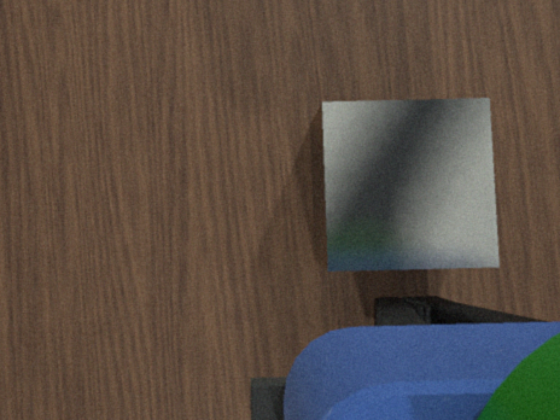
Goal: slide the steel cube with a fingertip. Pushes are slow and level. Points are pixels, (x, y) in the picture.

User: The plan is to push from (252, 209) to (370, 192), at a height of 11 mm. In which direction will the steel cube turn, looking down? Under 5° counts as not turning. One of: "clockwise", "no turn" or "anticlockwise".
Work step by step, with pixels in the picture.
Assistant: In the picture, it goes mostly right.
The center of mass is at (393, 187). Projected to the push's height, it's at (385, 188).
The push's line passes through the center of mass.
Pushing right, through the center of mass, slides it with almost no turn.
Answer: no turn
